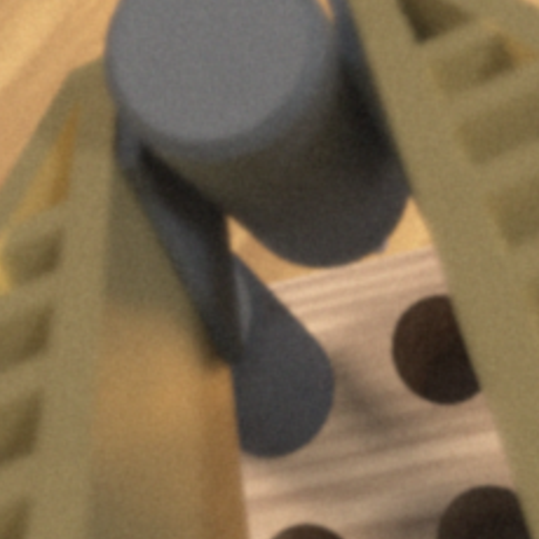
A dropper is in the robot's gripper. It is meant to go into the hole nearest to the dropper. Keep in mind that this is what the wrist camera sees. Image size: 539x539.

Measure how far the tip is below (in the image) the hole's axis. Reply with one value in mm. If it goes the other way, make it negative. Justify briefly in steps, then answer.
Tip at [377, 243], hole at [443, 348]
Gap along the axis ≈ 32.1 mm
Pushed straight in, it lands at [425, 317]
Its miss has a component of 32.7 px up in the image
Scale that way ≈ 9.23 px/mm
Offset = 32.7 / 9.23 = 3.5 mm
Final answer: -3.5

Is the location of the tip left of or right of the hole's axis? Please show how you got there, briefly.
Tip at [377, 243], hole at [443, 348]
Gap along the axis ≈ 32.1 mm
Pushed straight in, it lands at [425, 317]
Its miss has a component of 15.1 px left
Scale that way ≈ 8.84 px/mm
Offset = 15.1 / 8.84 = 1.7 mm
Final answer: left

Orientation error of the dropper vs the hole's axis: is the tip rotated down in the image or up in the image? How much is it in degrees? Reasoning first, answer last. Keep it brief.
Tip at [377, 243]
50 mm back along its center line: [255, 97]
If it were straight, that would be at [259, 61]
The difference has a component of 34.6 px down in the image
At about 13.19 px/mm, that's 34.6 / 13.19 = 2.6 mm
Its rear end leans asin(2.6 / 50) = 3° that way, so its tip points up in the image
Final answer: up, 3 deg
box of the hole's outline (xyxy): [391, 294, 497, 405]
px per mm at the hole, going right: 8.9
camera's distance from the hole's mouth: 19.5 cm
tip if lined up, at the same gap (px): [398, 278]
